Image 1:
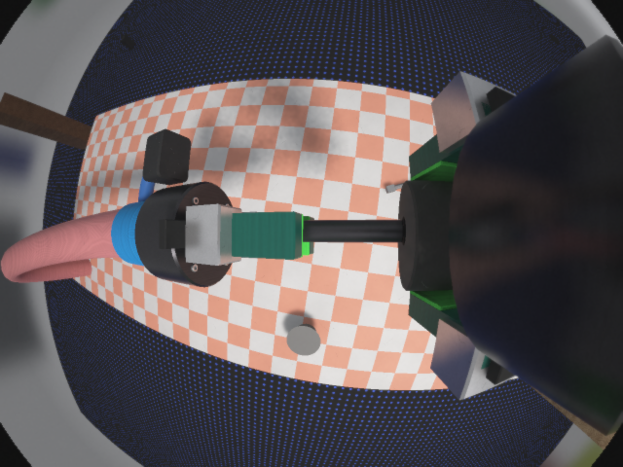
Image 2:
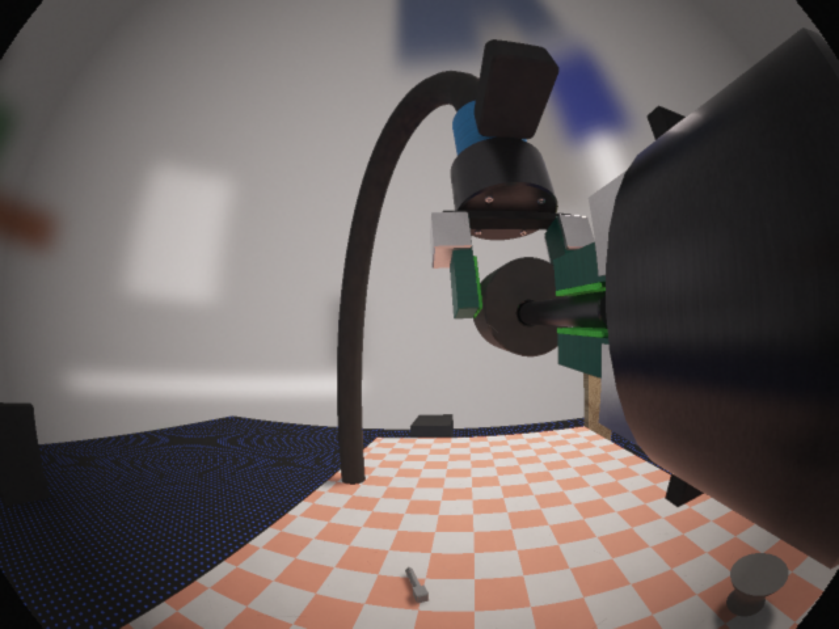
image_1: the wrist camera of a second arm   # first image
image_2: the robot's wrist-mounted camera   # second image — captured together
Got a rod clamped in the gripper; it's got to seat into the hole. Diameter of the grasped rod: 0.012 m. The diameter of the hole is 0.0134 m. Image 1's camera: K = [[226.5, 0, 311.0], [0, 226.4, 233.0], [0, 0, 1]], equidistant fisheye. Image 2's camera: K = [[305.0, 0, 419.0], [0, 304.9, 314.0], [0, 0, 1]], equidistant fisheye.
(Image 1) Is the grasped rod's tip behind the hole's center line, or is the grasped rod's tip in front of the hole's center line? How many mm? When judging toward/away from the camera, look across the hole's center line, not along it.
0 mm
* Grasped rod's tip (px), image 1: x=401, y=231
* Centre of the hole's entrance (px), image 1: x=403, y=230
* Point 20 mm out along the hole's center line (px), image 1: x=365, y=230
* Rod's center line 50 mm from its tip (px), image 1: x=307, y=231
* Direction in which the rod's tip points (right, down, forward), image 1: [0.97, 0.00, -0.24]
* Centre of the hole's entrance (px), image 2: x=529, y=313
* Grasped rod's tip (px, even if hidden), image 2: x=529, y=313
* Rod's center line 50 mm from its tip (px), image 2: x=575, y=311
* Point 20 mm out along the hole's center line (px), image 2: x=543, y=312
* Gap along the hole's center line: 1 mm
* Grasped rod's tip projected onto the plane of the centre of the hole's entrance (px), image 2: x=529, y=313
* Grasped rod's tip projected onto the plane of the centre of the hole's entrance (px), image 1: x=403, y=231
